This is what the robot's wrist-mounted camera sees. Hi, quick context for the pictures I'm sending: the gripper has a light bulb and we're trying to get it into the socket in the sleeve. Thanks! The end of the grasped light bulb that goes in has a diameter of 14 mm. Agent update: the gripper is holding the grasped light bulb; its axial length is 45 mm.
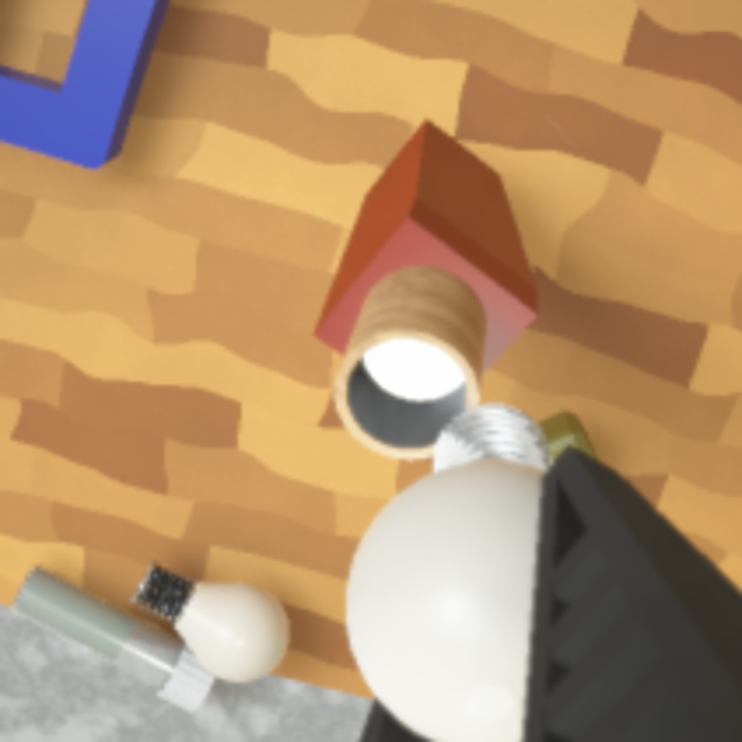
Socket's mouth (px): [406, 397]
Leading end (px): [492, 453]
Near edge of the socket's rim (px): [413, 341]
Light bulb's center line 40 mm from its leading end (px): [491, 667]
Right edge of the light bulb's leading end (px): [547, 460]
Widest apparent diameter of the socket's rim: 122 px
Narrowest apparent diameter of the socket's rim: 107 px
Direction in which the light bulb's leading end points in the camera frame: [0.01, -0.55, 0.83]
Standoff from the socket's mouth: 3.0 mm
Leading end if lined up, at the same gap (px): [403, 408]
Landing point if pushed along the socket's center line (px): [493, 440]
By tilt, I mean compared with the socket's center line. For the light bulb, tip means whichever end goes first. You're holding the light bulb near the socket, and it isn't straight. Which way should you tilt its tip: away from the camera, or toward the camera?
toward
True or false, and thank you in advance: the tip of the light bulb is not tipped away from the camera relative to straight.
False
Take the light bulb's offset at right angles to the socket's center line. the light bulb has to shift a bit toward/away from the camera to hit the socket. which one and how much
toward, 4.3 mm
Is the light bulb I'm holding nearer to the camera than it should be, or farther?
It's farther than it should be.
